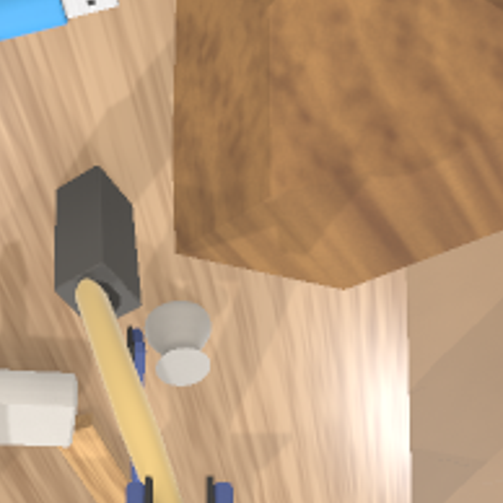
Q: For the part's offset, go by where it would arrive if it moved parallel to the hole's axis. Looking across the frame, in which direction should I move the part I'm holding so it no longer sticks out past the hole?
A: To the right.
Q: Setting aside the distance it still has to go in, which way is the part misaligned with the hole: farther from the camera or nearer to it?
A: Nearer
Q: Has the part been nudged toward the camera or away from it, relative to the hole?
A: Toward it
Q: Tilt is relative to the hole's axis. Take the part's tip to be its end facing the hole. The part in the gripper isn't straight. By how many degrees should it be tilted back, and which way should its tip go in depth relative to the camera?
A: 7°, tip toward the camera
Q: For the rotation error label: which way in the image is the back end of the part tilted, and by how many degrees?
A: Right, 11°
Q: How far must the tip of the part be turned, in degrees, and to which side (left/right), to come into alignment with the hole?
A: 11 degrees, right
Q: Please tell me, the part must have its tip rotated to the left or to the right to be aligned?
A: To the right.
